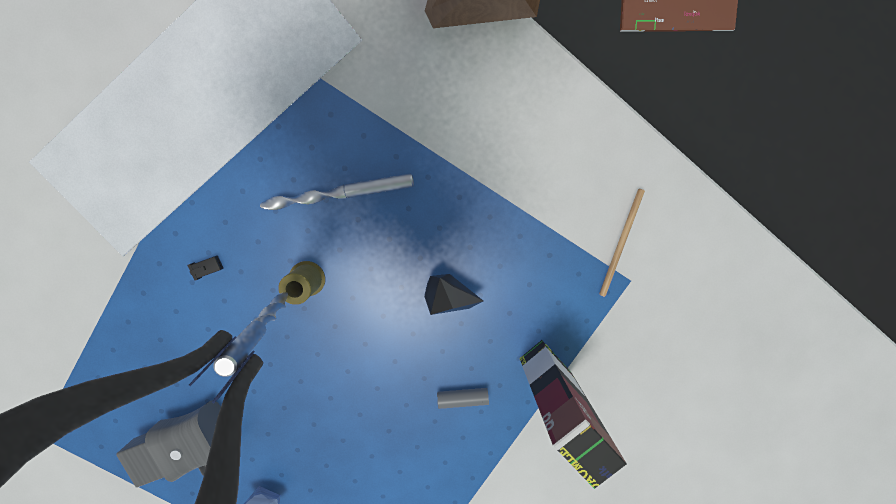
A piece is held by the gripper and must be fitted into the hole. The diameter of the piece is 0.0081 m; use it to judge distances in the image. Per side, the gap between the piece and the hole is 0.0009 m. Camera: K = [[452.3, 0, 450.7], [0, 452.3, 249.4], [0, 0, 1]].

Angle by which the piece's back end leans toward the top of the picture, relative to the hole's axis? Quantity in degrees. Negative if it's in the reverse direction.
1
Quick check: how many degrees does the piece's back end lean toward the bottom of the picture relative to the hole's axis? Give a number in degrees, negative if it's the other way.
-1
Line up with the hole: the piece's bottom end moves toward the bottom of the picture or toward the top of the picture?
up
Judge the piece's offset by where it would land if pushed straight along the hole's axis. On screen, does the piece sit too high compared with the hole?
No
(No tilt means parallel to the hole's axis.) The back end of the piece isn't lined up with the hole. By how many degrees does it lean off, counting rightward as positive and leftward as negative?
+7°
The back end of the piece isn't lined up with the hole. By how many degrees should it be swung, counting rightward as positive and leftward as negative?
-7°
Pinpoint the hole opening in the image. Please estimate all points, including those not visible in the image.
(294, 289)
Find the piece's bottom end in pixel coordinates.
(283, 298)
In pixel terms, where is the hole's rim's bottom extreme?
(294, 297)
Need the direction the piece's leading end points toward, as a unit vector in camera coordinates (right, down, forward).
[-0.13, -0.17, 0.98]
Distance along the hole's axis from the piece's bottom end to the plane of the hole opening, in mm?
6.2 mm
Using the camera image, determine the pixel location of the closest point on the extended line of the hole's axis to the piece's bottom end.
(290, 292)
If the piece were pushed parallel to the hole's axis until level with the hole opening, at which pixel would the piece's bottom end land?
(287, 295)
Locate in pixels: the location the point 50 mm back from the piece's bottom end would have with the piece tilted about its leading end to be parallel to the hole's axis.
(243, 331)
